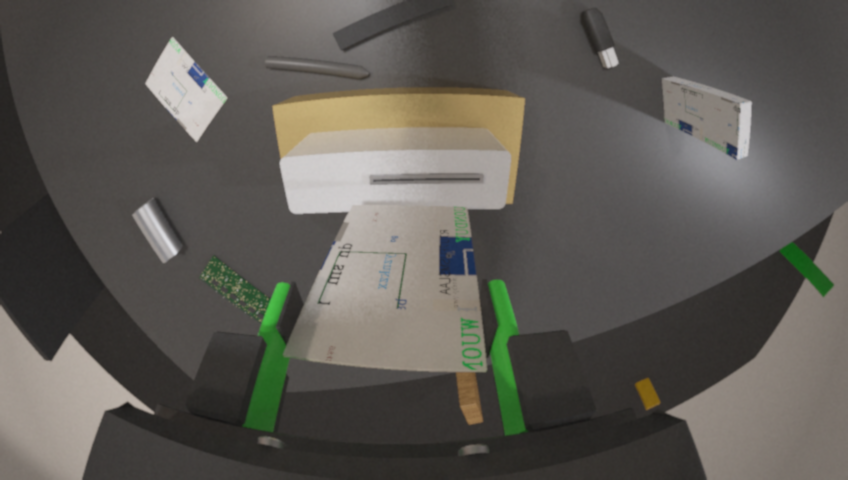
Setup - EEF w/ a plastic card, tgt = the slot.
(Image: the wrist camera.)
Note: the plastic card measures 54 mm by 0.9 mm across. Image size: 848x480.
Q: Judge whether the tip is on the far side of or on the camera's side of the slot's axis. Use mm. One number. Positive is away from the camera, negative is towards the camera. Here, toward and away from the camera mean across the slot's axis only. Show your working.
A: Tip at [408, 206], slot at [426, 179]
Gap along the axis ≈ 16.2 mm
Pushed straight in, it lands at [409, 191]
Its miss has a component of 11.3 px away from the camera
Scale that way ≈ 1.8 px/mm
Offset = 11.3 / 1.8 = 6.3 mm
So: 6.3
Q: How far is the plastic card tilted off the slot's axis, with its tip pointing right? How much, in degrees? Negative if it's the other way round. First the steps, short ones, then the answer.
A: Tip at [408, 206]
50 mm back along its center line: [395, 276]
If it were straight, that would be at [408, 275]
The difference has a component of 12.6 px left
At about 2.99 px/mm, that's 12.6 / 2.99 = 4.2 mm
Its back end leans asin(4.2 / 50) = 5° that way, so its tip points right
So: 5
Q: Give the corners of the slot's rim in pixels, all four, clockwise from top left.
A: [375, 179], [478, 178], [478, 180], [375, 181]
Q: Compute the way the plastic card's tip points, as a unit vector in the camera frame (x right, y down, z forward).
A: [0.05, -0.56, 0.83]
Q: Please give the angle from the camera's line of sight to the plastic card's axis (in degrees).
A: 28
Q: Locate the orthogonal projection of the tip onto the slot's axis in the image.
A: [428, 193]
